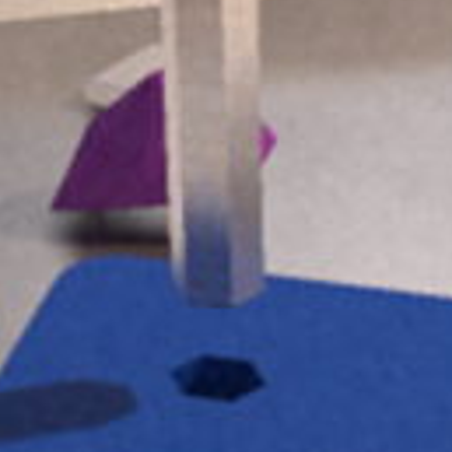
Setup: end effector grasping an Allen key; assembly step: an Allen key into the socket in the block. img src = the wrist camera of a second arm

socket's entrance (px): [217, 378]
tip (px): [218, 291]
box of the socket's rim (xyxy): [170, 355, 264, 401]
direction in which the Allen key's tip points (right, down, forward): [0.11, 0.90, 0.42]
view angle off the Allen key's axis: 62°
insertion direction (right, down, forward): [0.07, 0.90, 0.44]
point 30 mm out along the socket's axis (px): [221, 126]
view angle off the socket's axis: 60°
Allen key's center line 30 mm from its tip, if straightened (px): [222, 31]
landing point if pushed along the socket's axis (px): [217, 379]
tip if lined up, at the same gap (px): [218, 289]

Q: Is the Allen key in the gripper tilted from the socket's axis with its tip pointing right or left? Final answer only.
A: right

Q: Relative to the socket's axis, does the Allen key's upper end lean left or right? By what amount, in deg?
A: left, 2°

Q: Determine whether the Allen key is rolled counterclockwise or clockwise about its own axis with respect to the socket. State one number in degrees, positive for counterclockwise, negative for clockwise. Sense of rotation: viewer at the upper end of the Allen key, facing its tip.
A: 0
